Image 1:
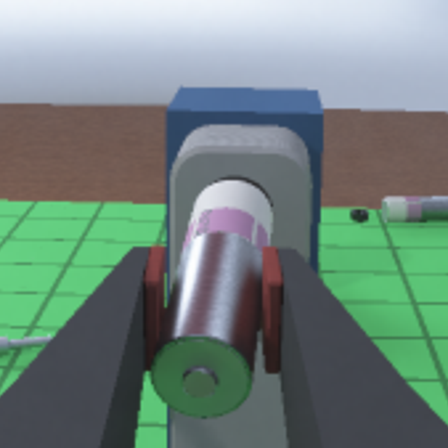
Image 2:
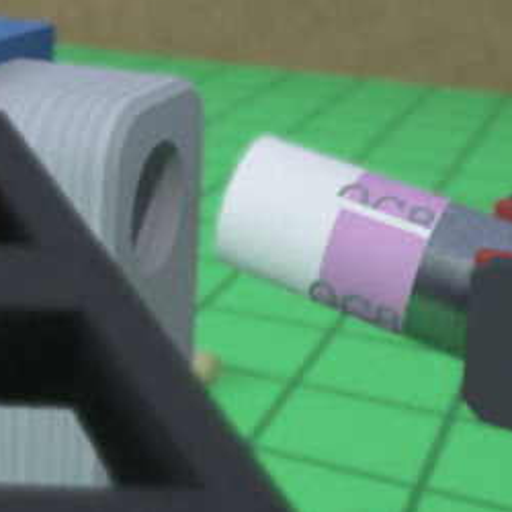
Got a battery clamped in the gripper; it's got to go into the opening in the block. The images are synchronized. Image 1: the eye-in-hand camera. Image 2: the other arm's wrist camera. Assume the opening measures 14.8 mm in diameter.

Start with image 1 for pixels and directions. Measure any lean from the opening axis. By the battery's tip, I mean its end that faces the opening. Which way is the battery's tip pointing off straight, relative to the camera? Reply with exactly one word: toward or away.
toward
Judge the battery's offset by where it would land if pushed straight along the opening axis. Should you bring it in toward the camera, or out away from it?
Out away from it
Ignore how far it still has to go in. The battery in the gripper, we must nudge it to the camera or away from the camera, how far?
Away from the camera, 2 mm.
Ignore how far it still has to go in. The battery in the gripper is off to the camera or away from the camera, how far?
To the camera, 2 mm.
